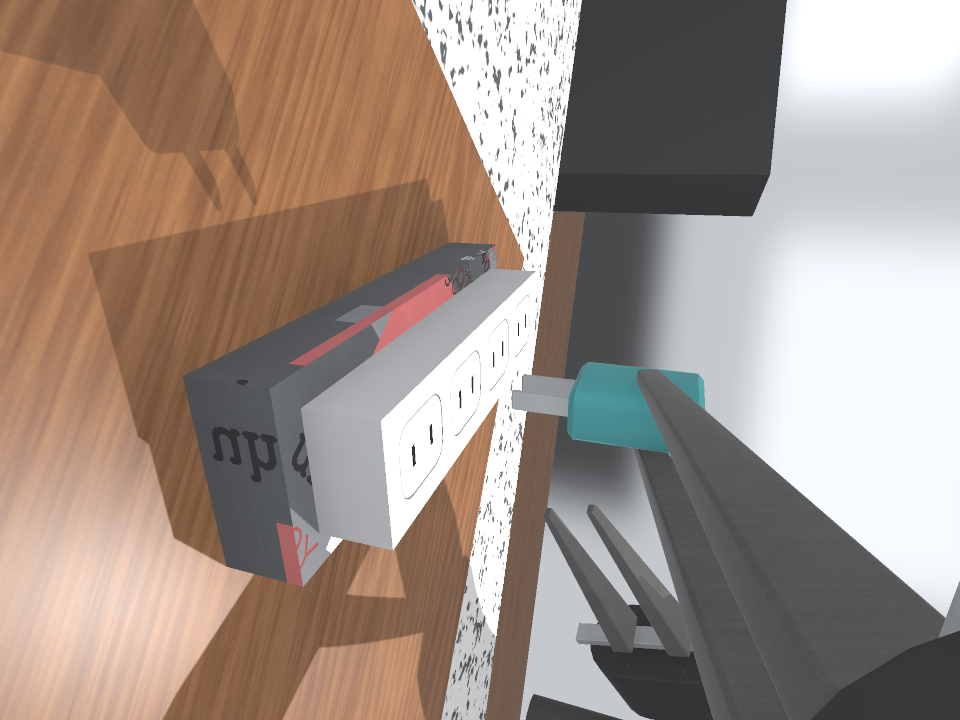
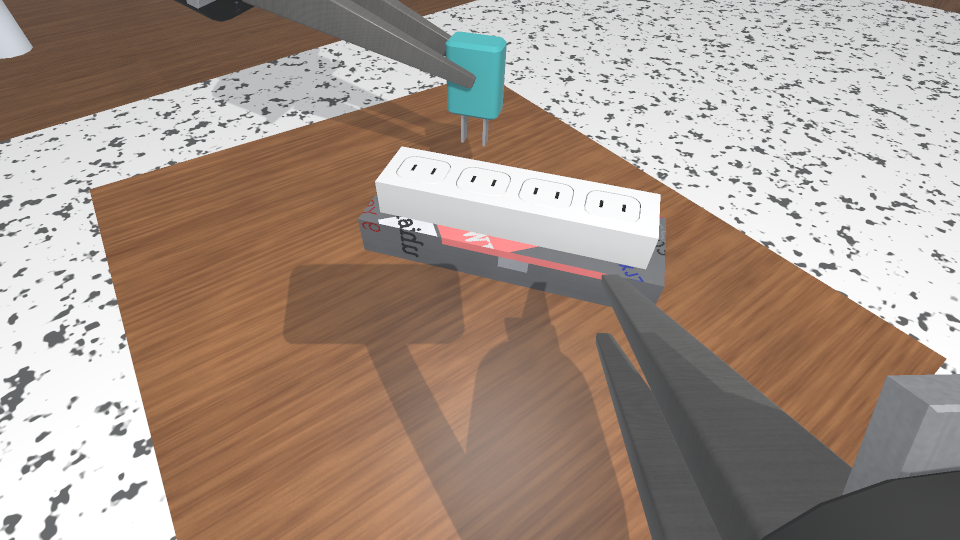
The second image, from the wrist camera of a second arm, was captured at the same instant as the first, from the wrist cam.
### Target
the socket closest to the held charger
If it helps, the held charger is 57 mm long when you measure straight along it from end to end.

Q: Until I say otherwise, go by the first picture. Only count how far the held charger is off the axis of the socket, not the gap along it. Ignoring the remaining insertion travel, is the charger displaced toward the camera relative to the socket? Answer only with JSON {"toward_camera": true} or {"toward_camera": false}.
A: {"toward_camera": true}
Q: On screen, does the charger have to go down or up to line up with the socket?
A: Down
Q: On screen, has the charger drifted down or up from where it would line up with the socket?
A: Up
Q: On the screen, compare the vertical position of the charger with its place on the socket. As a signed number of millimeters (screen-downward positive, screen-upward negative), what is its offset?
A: -2.5 mm
